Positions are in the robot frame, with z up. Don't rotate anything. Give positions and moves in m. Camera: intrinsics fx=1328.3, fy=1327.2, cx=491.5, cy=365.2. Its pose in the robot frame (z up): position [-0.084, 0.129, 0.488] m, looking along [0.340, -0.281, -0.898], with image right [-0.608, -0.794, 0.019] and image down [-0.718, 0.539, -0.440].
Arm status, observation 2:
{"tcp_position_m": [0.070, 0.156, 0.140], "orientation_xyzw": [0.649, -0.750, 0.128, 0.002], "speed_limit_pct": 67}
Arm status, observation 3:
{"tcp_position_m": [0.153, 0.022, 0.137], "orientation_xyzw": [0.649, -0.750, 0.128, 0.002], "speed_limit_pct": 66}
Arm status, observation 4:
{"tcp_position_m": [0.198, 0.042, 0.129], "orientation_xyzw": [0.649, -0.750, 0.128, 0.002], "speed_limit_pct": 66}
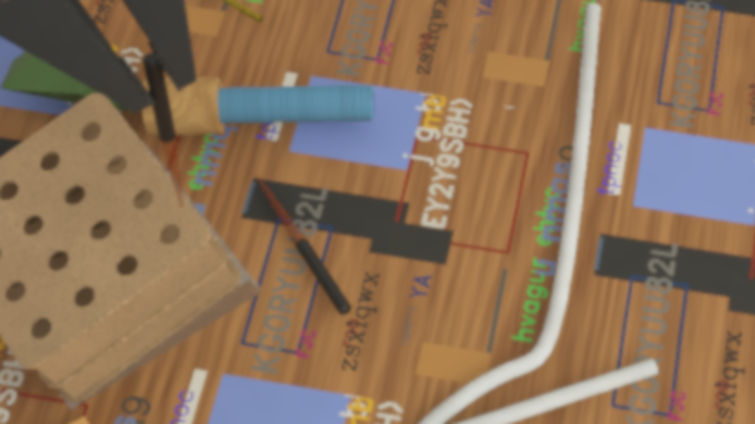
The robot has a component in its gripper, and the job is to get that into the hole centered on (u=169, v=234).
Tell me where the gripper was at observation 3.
[0.153, 0.022, 0.137]
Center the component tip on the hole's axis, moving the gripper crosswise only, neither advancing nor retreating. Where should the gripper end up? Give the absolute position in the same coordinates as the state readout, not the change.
[0.200, 0.052, 0.127]
